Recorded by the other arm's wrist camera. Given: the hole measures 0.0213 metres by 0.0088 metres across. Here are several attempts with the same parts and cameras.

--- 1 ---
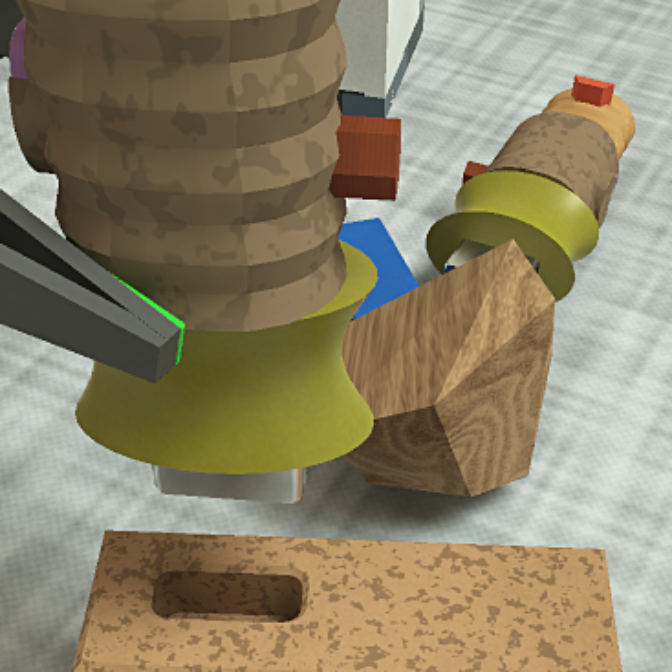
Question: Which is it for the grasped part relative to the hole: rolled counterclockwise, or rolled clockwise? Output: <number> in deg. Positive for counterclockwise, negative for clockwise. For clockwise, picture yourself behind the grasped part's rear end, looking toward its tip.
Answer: -3.8
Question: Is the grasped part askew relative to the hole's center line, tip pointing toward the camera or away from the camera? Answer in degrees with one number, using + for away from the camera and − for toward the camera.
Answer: -4.4
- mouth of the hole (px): (227, 591)

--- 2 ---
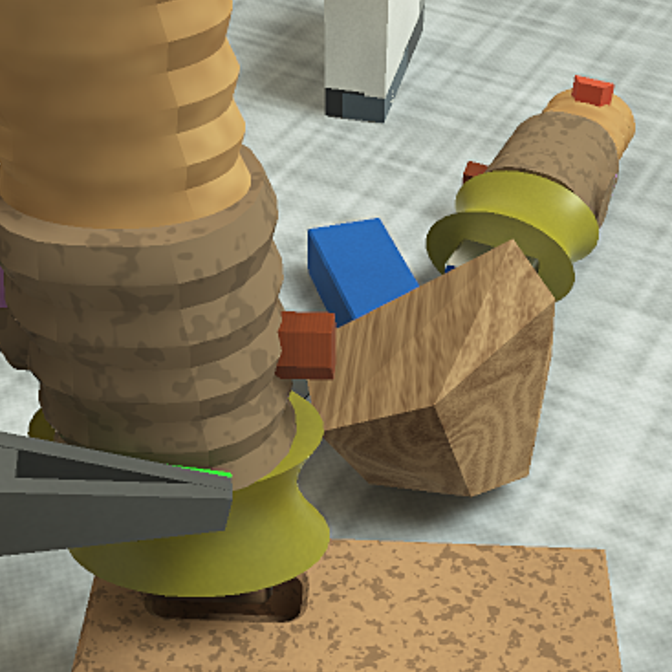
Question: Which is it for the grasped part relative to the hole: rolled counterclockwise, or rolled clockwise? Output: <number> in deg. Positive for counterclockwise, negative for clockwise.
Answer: -1.8
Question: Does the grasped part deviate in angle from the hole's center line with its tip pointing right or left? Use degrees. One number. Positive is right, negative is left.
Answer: 2.0
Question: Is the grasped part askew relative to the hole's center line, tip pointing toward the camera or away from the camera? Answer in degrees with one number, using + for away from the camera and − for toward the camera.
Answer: -0.5
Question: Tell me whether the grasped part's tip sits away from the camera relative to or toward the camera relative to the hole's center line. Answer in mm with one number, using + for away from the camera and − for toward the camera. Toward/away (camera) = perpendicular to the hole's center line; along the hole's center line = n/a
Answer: 1
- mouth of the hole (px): (227, 591)

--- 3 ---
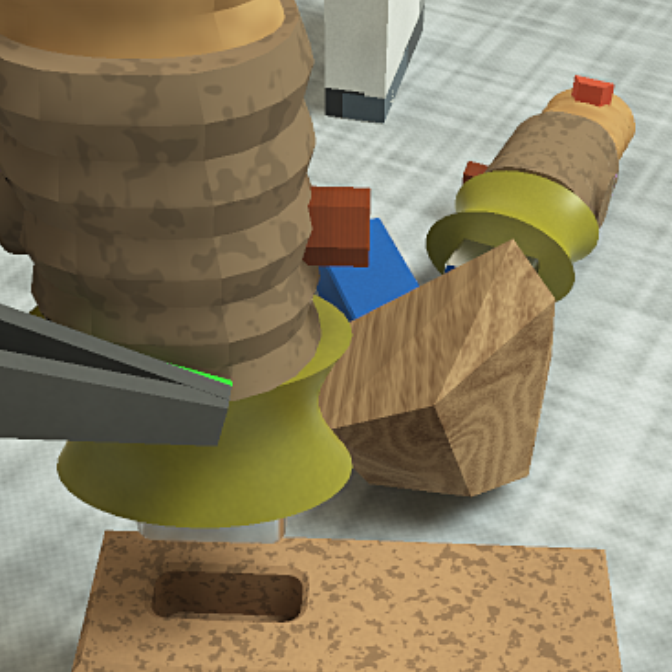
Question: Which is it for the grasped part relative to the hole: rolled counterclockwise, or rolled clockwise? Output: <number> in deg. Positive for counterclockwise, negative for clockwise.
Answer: 0.0
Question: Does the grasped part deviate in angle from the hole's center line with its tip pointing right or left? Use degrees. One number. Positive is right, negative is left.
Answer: 0.6
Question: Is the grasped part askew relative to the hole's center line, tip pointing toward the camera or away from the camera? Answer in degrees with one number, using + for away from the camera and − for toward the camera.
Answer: -1.3
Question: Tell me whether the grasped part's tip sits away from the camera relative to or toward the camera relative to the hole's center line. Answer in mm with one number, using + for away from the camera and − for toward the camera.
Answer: -2
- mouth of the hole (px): (227, 591)

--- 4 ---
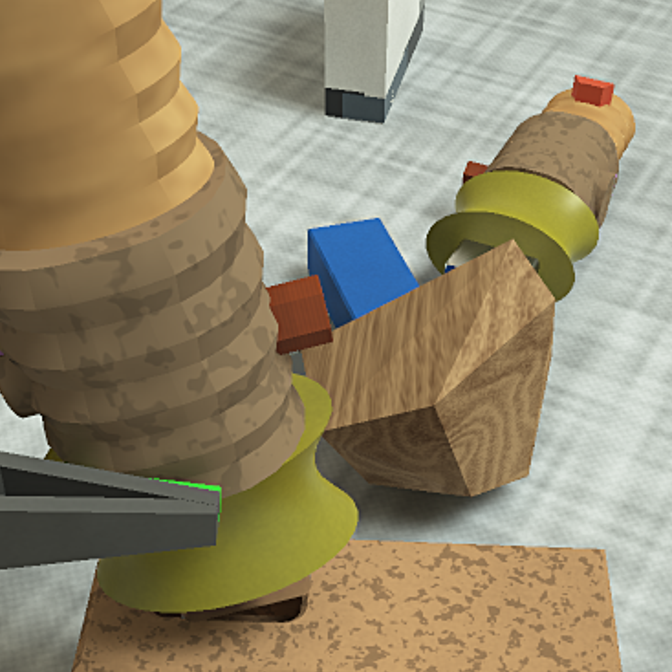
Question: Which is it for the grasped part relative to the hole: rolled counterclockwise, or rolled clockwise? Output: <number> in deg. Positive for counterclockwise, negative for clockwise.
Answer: 12.2
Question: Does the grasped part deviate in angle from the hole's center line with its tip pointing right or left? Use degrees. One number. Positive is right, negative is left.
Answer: 10.3
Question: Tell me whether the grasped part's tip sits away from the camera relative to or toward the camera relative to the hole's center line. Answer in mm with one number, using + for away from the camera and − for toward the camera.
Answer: -2
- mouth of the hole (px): (227, 591)

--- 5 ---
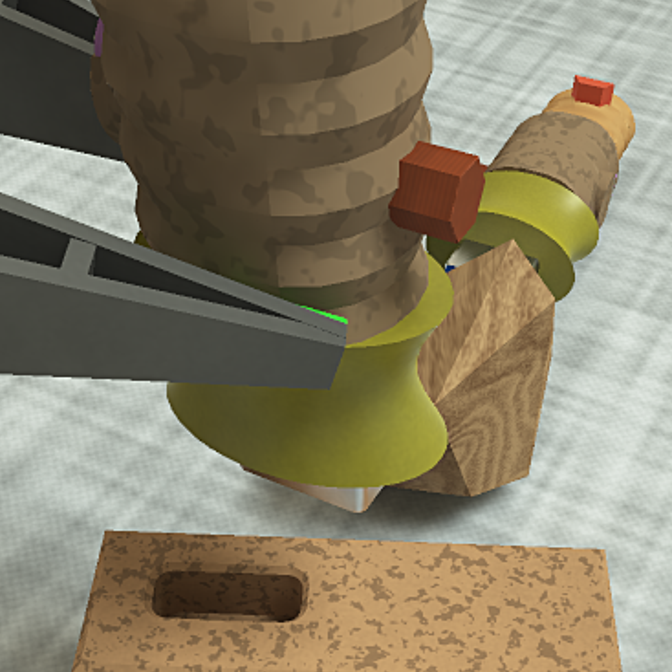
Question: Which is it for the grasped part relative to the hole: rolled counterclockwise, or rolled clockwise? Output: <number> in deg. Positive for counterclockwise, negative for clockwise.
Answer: -27.1
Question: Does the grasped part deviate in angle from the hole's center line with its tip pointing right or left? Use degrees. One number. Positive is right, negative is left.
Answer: 3.3
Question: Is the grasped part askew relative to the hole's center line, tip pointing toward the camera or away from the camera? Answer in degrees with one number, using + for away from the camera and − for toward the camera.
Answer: 0.4
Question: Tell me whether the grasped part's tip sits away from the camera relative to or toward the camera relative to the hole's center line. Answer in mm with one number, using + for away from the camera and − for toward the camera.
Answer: -2
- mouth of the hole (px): (227, 591)
